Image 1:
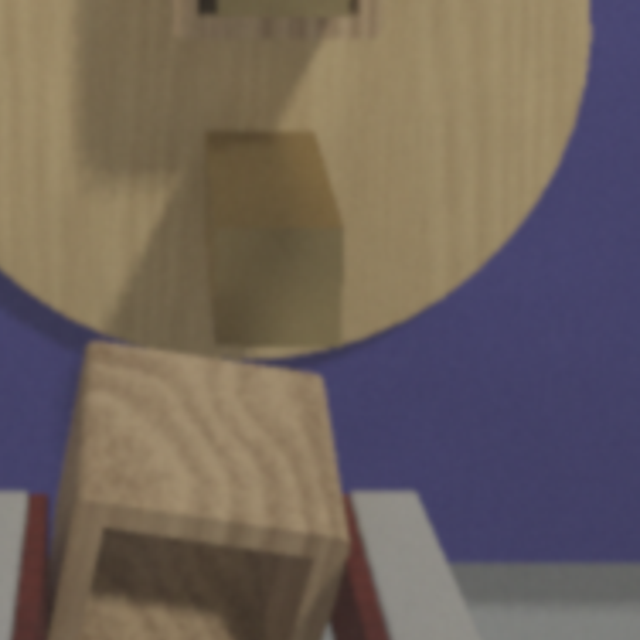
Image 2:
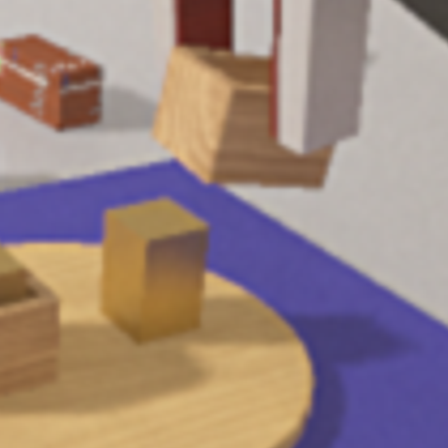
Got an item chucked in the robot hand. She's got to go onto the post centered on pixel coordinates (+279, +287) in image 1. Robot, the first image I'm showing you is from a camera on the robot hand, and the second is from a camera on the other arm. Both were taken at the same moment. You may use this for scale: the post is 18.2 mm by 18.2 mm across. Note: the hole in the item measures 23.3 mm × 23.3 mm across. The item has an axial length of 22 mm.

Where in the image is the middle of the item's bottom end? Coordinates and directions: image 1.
(185, 448)
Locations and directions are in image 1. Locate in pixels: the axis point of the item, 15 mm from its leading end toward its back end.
(188, 562)
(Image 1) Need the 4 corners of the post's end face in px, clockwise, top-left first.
(215, 227), (344, 228), (341, 347), (214, 346)
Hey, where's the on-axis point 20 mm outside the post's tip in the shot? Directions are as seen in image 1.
(297, 385)
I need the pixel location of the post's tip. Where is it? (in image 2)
(157, 218)
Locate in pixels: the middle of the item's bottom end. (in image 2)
(235, 162)
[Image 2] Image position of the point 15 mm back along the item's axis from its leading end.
(251, 99)
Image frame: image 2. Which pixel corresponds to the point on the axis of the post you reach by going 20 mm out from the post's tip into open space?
(163, 140)
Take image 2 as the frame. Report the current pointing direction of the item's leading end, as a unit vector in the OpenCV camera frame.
[-0.18, 0.90, 0.39]
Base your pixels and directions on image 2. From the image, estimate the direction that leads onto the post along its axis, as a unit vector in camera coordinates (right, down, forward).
[-0.03, 0.89, 0.46]
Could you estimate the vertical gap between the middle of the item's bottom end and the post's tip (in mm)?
18.2 mm
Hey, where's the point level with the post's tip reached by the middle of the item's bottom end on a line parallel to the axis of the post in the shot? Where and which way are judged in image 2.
(226, 233)
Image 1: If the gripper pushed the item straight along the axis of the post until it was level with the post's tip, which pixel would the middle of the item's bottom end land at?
(180, 353)
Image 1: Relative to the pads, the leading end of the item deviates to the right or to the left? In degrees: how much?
right, 1 degree
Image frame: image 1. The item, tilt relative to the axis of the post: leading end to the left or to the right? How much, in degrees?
right, 2 degrees
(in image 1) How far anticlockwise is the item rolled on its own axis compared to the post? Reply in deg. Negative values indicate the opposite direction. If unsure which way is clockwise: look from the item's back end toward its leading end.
-9
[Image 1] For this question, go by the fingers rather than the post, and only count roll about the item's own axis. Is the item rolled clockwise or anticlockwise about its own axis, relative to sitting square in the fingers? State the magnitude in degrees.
clockwise, 9 degrees
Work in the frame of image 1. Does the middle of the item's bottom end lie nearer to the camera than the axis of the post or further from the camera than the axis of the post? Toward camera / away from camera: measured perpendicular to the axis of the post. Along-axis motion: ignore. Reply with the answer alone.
further
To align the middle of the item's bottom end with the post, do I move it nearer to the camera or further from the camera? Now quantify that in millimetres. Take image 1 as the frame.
nearer, 8.5 mm
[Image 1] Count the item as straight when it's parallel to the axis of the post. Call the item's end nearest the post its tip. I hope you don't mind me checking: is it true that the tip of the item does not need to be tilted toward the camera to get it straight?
Yes
